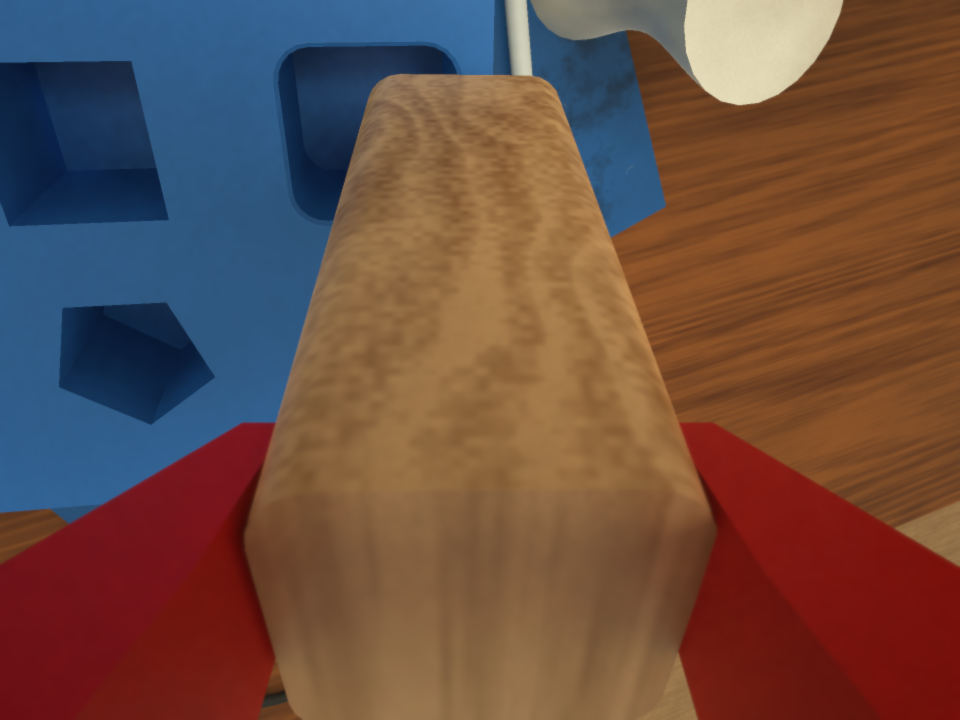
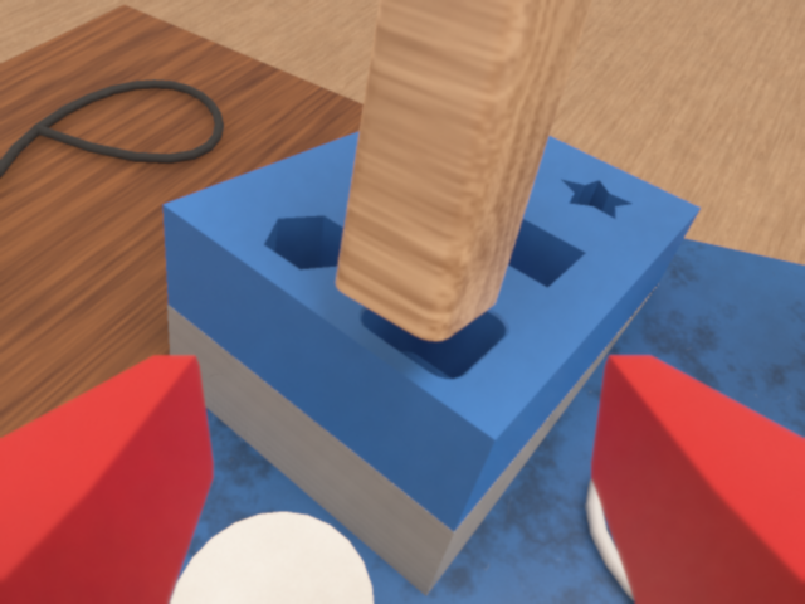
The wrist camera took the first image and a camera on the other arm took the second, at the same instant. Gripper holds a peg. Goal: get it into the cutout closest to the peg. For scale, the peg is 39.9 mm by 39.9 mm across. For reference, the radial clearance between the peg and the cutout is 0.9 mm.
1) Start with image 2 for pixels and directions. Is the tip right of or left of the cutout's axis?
left
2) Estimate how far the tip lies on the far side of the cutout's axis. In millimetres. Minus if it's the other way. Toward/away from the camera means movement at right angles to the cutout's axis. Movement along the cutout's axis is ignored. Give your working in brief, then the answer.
Image 2: tip at (417, 290), cutout at (435, 321)
Image 1: tip at (464, 169), cutout at (373, 139)
Let g be the gap along the axis, d the offset away from image 2's camera, and s the offset to the right in image 2
s ≈ -8.5 mm
In image 2 it looks 7.4 mm out along the axis: 0.76 g + 0.64 d + 0.02 s = 7.4
In image 1 it looks 19.3 mm across the axis (right is positive): -0.89 d - 0.46 s = 19.3
Solving: g = 24.5 mm, d = -17.3 mm
=> -17.3
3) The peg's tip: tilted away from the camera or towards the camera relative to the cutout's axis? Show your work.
If it were straight, the peg would be seen about 52° from end-on
It's seen about 59° from end-on
Its back end leans 59 - 52 = 7° away from the camera, so its tip points towards the camera
=> towards
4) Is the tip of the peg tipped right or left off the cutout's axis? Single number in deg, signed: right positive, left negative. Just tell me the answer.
1
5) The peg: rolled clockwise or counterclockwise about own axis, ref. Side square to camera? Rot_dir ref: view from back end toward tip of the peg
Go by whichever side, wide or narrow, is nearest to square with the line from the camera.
clockwise
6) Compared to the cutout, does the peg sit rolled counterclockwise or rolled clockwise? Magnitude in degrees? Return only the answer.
0 degrees
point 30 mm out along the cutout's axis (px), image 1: (375, 181)
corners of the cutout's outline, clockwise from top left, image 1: (272, 48), (458, 45), (458, 217), (296, 223)
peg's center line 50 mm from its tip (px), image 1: (468, 292)
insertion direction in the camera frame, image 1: [-0.13, -0.54, 0.83]
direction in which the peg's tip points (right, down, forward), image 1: [-0.03, -0.61, 0.79]
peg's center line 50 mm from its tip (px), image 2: (455, 132)
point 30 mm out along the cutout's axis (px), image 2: (456, 252)
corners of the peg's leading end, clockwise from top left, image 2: (325, 283), (403, 245), (504, 297), (435, 347)
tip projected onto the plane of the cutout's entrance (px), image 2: (402, 347)
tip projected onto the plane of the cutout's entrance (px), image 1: (452, 137)
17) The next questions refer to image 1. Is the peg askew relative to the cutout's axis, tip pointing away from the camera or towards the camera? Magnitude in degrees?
towards, 3 degrees
